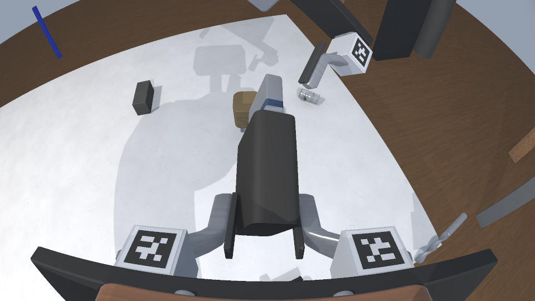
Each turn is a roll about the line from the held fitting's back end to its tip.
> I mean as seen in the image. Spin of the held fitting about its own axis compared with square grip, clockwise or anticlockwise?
clockwise
